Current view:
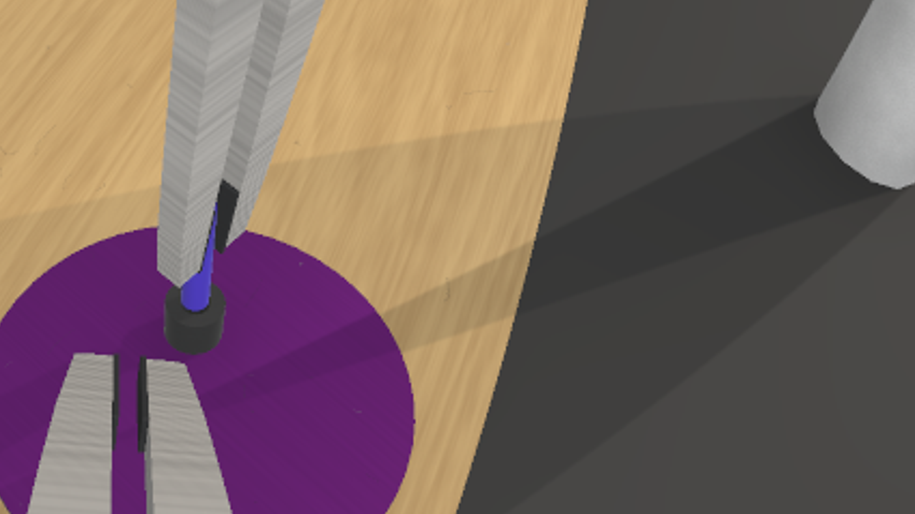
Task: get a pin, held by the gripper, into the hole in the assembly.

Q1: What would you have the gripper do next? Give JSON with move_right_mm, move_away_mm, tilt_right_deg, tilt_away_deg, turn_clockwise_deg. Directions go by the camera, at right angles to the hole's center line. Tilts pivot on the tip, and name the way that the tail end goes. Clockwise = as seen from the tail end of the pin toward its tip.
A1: {"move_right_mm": 0.1, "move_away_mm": 0.0, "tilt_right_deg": 0, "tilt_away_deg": 0, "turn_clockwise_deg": 0}
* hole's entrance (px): x=195, y=302
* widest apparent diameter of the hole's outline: 30 px
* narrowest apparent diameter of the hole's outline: 24 px
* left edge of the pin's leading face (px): x=180, y=298
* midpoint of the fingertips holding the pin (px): x=200, y=254
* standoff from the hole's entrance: 1.1 mm
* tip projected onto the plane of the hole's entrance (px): x=194, y=302
